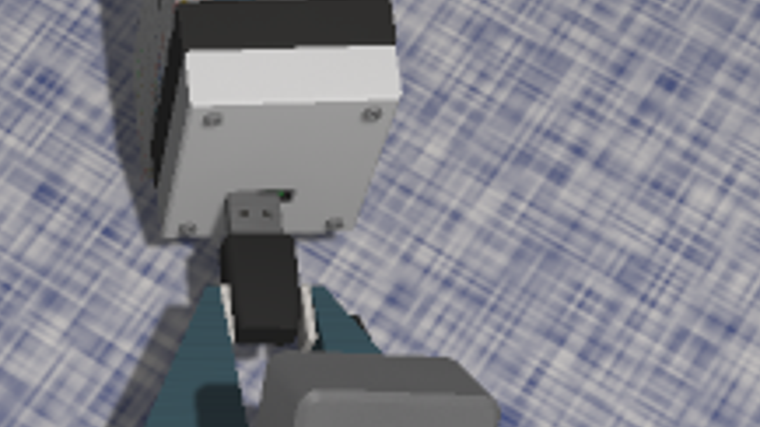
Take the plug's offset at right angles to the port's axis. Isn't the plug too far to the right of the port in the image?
No
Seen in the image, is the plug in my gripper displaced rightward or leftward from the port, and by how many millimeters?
Leftward, 2.9 mm
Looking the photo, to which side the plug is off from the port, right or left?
Left
